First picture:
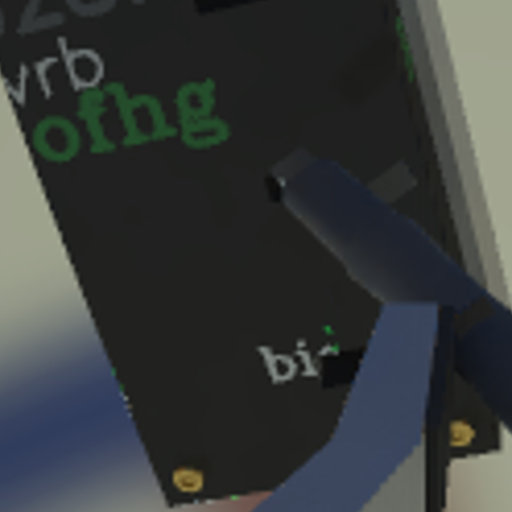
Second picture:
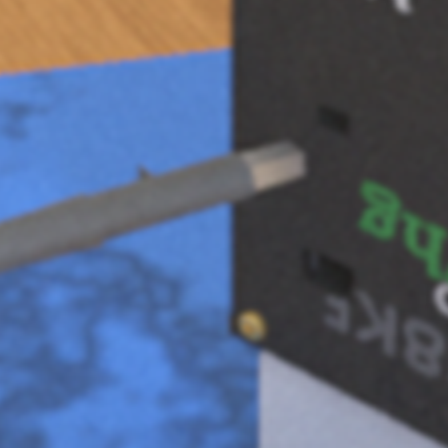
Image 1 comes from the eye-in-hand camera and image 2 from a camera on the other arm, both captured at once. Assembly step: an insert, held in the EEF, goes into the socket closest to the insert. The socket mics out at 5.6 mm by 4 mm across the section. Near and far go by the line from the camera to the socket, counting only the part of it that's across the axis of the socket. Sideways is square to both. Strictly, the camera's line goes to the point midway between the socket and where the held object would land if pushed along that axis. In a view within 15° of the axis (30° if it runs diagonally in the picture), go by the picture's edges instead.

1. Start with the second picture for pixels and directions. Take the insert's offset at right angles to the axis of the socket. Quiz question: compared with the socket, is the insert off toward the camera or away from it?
Away from it

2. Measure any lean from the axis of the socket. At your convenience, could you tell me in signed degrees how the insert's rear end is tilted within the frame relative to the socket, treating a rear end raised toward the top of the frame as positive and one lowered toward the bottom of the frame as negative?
+21°

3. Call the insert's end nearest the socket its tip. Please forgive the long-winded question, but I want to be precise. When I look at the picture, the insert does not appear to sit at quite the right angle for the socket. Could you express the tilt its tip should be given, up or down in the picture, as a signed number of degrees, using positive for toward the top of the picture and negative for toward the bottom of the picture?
+21°

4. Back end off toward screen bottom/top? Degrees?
Toward screen top, 21°

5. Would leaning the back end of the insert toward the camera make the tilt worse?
No
